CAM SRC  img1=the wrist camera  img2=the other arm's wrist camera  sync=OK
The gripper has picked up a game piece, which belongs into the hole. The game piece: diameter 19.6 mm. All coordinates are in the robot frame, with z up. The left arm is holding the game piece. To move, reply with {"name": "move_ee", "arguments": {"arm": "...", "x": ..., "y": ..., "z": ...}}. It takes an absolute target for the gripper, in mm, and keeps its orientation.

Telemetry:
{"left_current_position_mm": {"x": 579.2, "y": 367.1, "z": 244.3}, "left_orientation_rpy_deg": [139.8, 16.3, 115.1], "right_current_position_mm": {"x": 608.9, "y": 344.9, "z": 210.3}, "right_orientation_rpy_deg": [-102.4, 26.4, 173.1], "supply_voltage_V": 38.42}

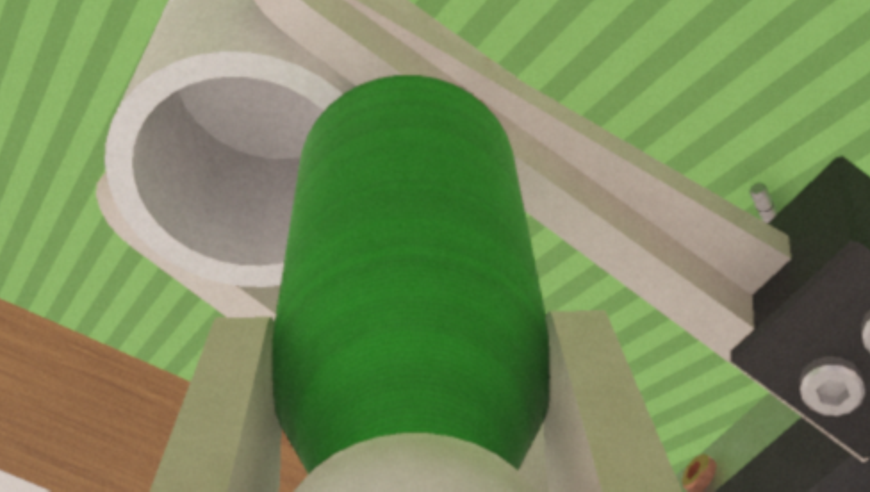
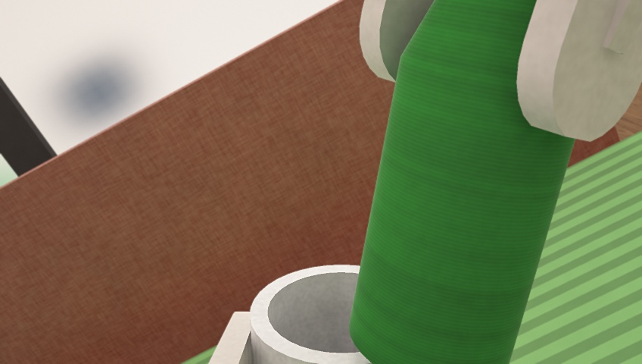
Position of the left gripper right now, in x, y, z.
{"x": 579.2, "y": 367.1, "z": 244.3}
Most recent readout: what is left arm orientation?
[139.8, 16.3, 115.1]
